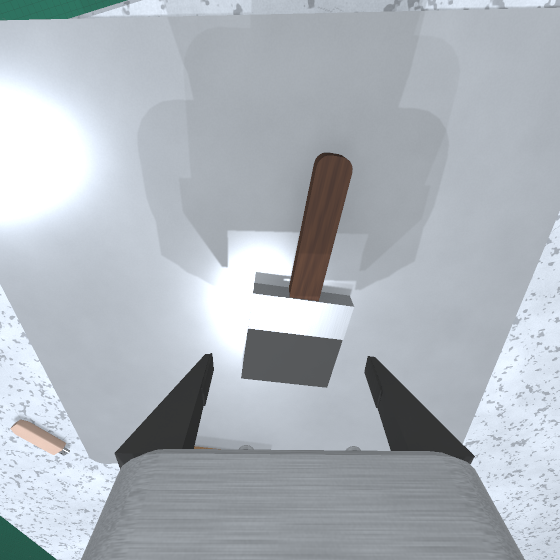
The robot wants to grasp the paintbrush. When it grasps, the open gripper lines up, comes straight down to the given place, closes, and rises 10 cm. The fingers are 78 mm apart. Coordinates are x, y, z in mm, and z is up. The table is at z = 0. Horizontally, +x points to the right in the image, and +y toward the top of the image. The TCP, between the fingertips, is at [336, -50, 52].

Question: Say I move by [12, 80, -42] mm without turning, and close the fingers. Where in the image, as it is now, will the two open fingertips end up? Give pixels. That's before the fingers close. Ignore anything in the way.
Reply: [235, 181] and [389, 186]

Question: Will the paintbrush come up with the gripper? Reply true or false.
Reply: true

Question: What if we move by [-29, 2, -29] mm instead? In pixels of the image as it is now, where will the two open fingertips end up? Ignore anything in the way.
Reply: [171, 323] and [304, 326]

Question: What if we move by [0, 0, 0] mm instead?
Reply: [213, 361] and [365, 363]
